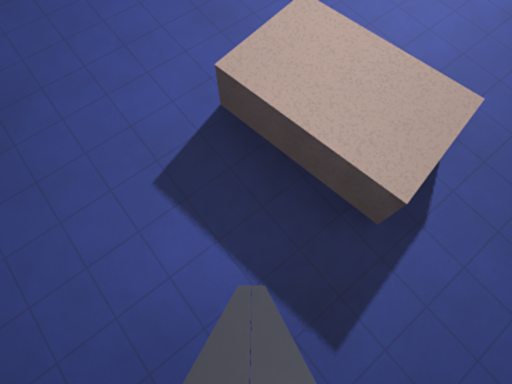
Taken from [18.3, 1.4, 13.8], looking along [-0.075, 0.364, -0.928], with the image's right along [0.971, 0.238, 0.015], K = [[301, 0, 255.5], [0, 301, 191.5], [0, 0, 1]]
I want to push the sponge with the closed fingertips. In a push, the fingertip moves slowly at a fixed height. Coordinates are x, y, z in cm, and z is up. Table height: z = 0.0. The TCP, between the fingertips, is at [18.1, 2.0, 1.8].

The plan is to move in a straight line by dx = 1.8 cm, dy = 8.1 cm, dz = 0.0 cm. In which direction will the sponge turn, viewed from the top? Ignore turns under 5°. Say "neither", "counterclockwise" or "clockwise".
neither
